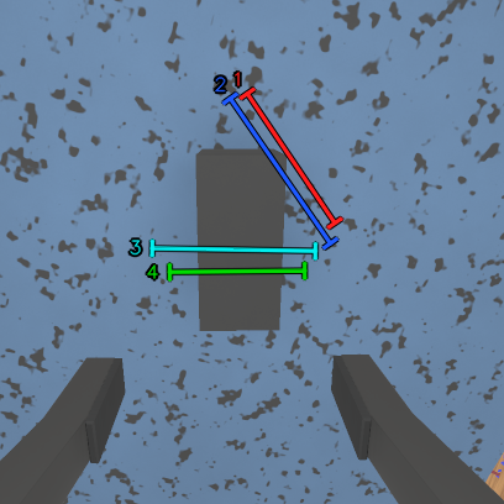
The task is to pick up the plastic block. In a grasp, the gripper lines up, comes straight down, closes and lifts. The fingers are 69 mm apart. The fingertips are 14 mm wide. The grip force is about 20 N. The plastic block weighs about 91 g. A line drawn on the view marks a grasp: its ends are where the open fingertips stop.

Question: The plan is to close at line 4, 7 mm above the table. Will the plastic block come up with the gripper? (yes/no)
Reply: yes
